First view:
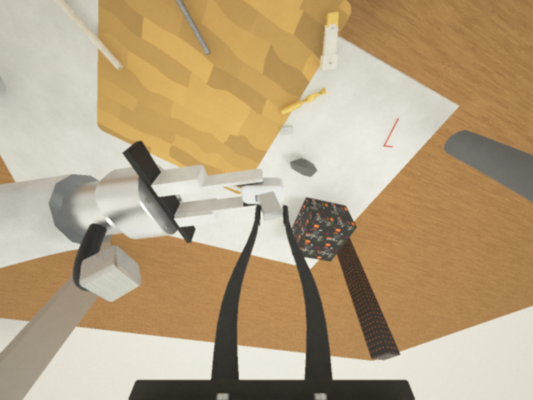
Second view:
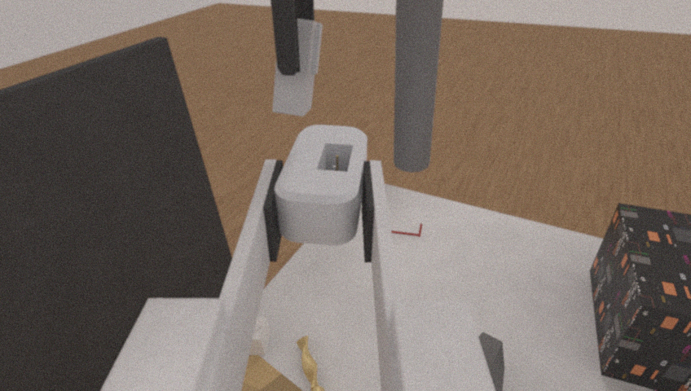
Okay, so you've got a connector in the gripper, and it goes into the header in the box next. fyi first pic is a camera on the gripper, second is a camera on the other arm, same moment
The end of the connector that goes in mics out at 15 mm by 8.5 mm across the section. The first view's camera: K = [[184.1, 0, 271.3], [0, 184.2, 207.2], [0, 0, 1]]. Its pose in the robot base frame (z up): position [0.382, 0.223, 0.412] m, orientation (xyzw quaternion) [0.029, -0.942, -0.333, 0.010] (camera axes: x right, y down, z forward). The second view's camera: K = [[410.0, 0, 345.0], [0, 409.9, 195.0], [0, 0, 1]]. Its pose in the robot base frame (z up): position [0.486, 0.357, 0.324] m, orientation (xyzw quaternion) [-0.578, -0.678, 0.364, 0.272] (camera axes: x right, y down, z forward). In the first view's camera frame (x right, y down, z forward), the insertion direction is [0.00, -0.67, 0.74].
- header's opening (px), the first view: [262, 198]
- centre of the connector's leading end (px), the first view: [265, 196]
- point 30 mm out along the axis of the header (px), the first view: [261, 220]
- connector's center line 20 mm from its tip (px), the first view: [272, 211]
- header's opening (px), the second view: [335, 156]
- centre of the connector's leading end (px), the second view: [292, 110]
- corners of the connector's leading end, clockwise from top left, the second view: [272, 112], [283, 105], [311, 109], [303, 116]
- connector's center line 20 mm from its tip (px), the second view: [299, 36]
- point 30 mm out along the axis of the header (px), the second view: [334, 53]
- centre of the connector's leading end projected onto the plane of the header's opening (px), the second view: [295, 147]
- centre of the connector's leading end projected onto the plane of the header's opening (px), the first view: [266, 188]
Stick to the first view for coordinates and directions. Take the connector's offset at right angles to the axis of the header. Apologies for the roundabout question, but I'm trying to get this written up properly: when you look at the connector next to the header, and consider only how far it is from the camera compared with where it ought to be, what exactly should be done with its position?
Move it farther from the camera
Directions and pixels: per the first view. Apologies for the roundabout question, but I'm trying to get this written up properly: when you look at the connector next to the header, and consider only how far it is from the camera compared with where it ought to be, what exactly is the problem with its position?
It's too close to the camera
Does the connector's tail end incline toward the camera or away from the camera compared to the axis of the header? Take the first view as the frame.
away
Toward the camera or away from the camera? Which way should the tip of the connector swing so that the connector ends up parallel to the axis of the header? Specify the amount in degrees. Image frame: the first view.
away, 4°
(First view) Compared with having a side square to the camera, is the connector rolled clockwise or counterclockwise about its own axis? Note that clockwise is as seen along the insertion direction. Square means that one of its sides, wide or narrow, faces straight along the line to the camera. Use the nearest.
clockwise
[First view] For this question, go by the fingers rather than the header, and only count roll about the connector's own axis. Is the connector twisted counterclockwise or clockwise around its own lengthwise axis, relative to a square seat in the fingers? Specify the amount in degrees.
counterclockwise, 2°
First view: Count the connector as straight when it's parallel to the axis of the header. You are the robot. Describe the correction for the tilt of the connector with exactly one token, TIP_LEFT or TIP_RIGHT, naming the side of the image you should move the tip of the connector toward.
TIP_RIGHT
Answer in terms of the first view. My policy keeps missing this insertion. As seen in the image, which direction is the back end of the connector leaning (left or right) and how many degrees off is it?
Right, 18 degrees
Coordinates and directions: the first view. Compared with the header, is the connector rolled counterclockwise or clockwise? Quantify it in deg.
counterclockwise, 3°
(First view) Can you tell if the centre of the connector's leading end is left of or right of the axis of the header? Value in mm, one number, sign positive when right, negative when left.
2.9
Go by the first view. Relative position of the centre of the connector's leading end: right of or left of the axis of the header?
right
